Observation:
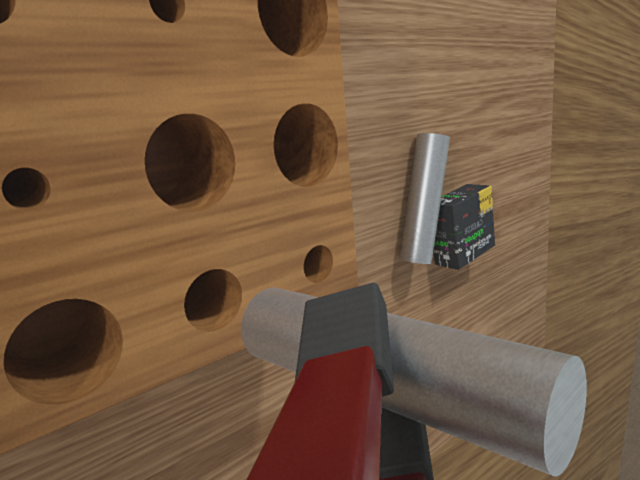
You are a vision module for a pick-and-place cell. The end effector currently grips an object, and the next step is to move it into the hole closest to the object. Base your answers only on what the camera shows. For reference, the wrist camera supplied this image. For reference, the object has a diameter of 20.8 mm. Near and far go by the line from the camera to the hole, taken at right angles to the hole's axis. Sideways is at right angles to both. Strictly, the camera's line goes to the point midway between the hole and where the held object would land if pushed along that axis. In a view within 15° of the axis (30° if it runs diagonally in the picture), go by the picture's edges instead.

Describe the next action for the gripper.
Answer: Swing the object's back end 6° down in the image and 2° towards the camera, pivoting on its tip. Shift the object 1.3 mm down in the image and 0.7 mm towards the camera. Then push it straight in.
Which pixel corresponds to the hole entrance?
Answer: [214, 300]
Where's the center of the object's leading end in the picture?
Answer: [270, 322]
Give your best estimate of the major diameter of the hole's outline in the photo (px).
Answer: 66 px
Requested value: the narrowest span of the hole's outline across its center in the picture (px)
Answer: 55 px
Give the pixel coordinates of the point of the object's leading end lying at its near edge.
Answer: [245, 310]
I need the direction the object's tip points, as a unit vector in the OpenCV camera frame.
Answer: [-0.71, -0.08, 0.70]
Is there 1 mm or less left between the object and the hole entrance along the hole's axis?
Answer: no
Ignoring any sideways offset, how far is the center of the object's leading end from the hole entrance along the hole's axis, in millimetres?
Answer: 31.5 mm
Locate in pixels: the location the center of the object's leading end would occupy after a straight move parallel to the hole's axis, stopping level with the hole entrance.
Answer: [217, 297]
